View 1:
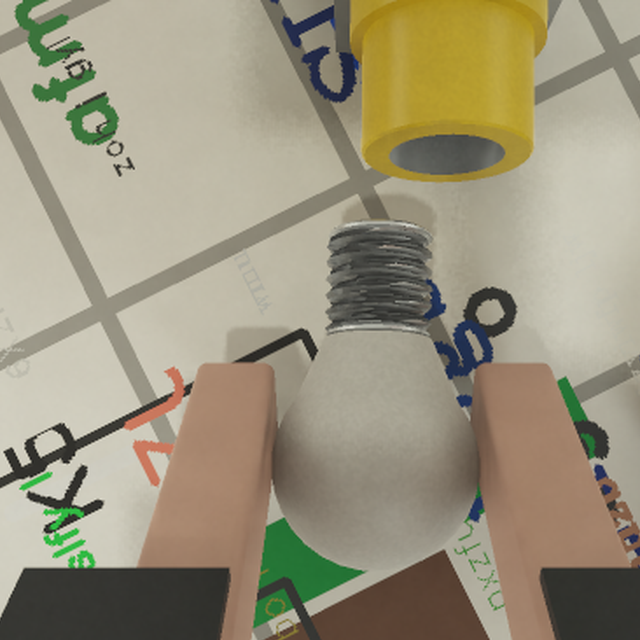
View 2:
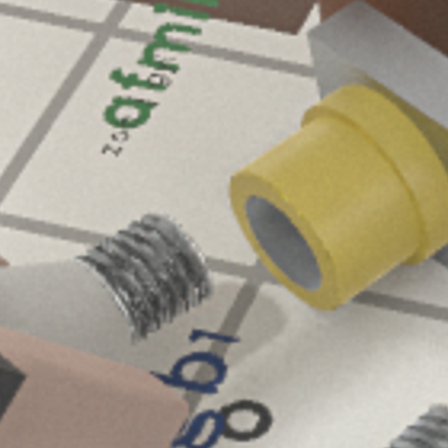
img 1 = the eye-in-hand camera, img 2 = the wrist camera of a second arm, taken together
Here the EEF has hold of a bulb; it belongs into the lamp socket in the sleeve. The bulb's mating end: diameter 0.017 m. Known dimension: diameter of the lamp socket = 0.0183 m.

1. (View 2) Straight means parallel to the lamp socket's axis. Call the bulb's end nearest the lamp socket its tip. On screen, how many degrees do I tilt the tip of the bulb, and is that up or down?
2.3°, up
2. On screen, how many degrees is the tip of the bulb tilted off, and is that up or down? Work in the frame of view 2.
2.3°, down
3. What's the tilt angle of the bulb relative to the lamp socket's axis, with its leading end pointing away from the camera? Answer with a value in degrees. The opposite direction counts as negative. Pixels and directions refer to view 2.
1.5
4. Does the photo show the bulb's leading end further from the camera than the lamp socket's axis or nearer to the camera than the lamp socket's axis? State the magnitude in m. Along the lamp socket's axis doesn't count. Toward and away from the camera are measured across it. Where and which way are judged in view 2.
0.0071 m further
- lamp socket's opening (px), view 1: (446, 155)
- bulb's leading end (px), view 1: (380, 234)
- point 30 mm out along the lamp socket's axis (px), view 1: (445, 344)
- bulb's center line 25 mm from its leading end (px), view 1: (376, 390)
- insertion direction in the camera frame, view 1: [0.01, -1.00, 0.03]
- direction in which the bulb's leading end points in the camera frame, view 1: [0.02, -1.00, 0.08]
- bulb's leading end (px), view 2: (182, 253)
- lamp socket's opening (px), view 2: (283, 243)
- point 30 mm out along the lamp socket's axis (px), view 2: (139, 344)
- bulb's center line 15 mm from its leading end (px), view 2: (107, 300)
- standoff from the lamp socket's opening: 0.0126 m
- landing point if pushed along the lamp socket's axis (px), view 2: (241, 213)
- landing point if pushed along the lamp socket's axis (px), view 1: (381, 155)
